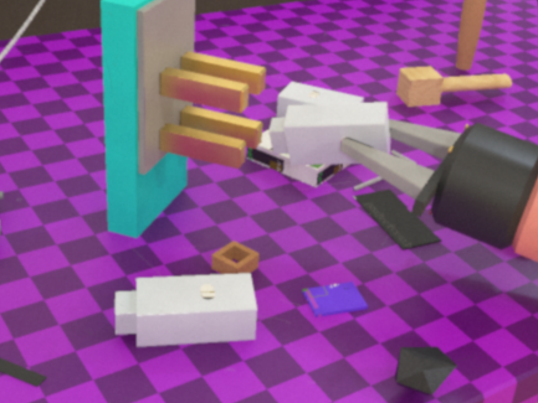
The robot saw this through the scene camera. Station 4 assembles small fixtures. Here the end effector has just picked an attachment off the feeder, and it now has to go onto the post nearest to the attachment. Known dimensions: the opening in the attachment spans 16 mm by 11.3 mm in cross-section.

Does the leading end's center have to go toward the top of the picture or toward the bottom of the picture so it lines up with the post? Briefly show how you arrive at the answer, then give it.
Leading end at (272, 136), post at (259, 135)
Gap along the axis ≈ 6.7 mm
Pushed straight on, it lands at (262, 133)
Its miss has a component of 2.7 px toward the top of the picture
Scale that way ≈ 1.58 px/mm
Offset = 2.7 / 1.58 = 1.7 mm
Final answer: Down

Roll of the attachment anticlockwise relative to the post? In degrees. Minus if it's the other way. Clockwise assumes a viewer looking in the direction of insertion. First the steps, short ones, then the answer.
Across its leading end, its midline runs from (270, 124) to (275, 147)
Matched to the post, that would run from (270, 122) to (274, 149)
So it's rolled about 13° anticlockwise
Final answer: 13

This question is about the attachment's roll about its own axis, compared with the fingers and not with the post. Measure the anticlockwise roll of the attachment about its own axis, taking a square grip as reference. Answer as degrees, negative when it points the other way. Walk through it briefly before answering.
Across its leading end, its midline runs from (270, 124) to (275, 147)
Square in the fingers, that would run from (271, 122) to (274, 149)
So it's rolled about 16° anticlockwise
Final answer: 16

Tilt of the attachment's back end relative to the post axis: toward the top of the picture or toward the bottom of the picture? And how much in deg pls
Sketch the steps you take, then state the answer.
Leading end at (272, 136)
50 mm back along its center line: (350, 133)
If it were straight, that would be at (348, 153)
The difference has a component of 19.8 px toward the top of the picture
At about 1.6 px/mm, that's 19.8 / 1.6 = 12.4 mm
Its back end leans asin(12.4 / 50) = 14° that way, so its leading end points toward the bottom of the picture
Final answer: Up, 14 degrees
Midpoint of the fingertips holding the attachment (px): (353, 131)
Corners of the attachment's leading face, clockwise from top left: (272, 117), (276, 140), (273, 154), (268, 131)
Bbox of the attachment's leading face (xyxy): [268, 117, 276, 154]
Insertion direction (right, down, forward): [-0.96, -0.22, 0.20]
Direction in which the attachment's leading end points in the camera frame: [-0.99, 0.03, 0.13]
